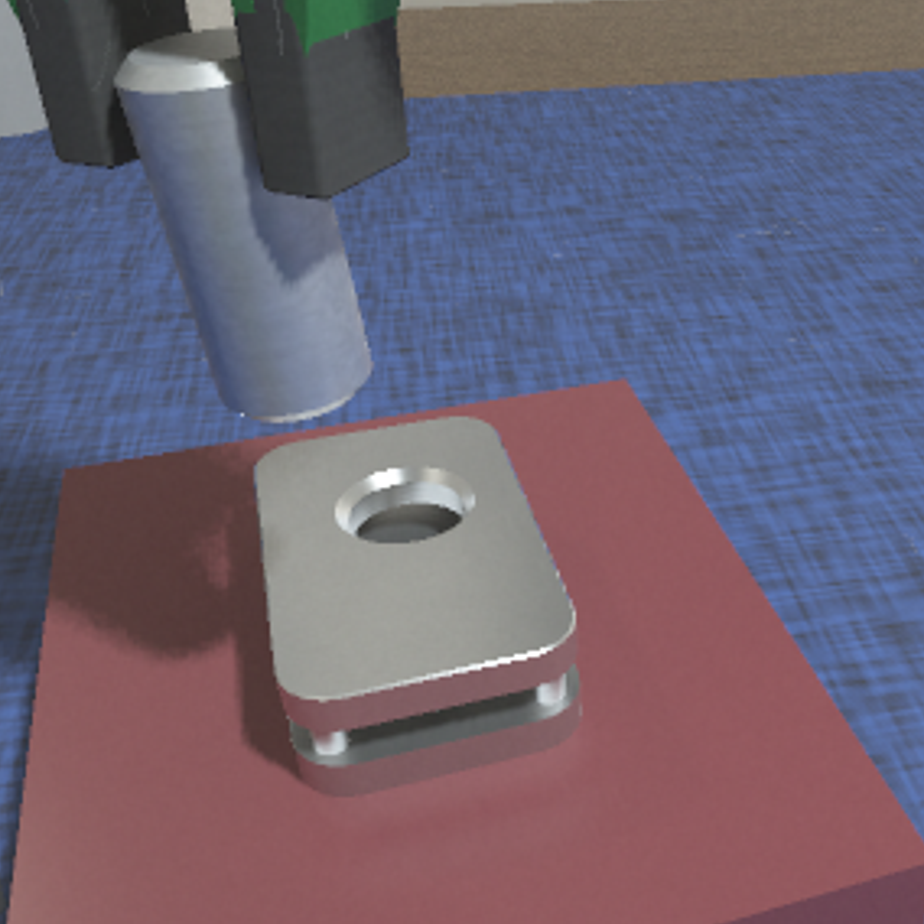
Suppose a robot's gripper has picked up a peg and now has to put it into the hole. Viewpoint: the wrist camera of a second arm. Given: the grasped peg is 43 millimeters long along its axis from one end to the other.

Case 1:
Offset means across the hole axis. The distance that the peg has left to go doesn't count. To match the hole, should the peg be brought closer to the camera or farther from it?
Farther
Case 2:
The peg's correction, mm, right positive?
12.0 mm
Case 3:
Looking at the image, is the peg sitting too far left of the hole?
Yes
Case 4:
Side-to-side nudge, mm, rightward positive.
12.0 mm
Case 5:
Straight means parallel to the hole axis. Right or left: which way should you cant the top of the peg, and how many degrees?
Right, 4.2 degrees
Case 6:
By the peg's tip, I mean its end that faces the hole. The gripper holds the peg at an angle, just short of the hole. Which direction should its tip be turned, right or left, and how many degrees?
Left, 4.2 degrees
